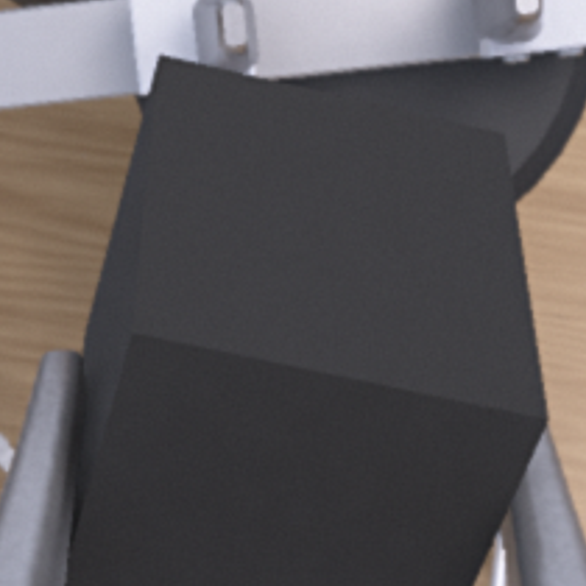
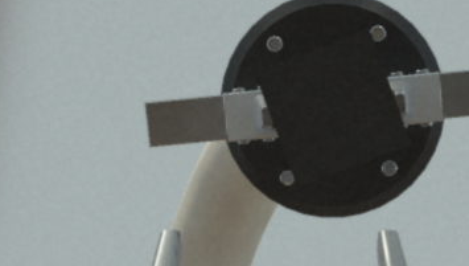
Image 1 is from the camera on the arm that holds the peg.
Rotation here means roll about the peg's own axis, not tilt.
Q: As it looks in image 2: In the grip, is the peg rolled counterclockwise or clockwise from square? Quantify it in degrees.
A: Counterclockwise, 15 degrees

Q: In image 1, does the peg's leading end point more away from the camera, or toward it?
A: Away

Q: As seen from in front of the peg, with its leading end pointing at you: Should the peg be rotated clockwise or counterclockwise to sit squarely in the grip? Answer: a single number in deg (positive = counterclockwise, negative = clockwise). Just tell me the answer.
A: -15
